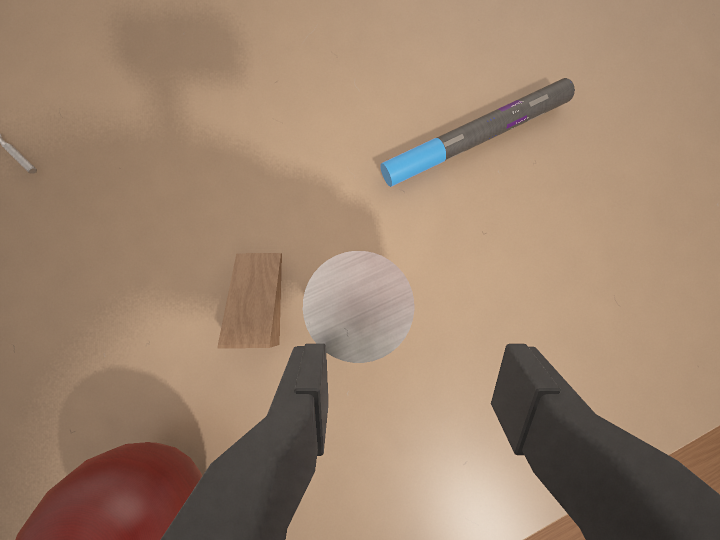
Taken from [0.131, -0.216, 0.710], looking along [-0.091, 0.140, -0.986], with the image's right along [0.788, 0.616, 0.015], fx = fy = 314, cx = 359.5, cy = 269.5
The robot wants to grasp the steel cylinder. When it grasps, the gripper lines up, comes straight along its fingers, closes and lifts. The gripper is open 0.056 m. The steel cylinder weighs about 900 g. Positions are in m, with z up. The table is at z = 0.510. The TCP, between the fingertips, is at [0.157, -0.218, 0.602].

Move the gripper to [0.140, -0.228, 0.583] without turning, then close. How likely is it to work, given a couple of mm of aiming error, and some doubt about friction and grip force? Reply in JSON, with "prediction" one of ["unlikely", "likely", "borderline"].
{"prediction": "unlikely"}

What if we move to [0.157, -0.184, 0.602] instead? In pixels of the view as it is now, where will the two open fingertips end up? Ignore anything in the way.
[389, 293] and [551, 294]

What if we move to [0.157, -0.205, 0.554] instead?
[352, 337] and [467, 337]

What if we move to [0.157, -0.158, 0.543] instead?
[407, 265] and [510, 266]
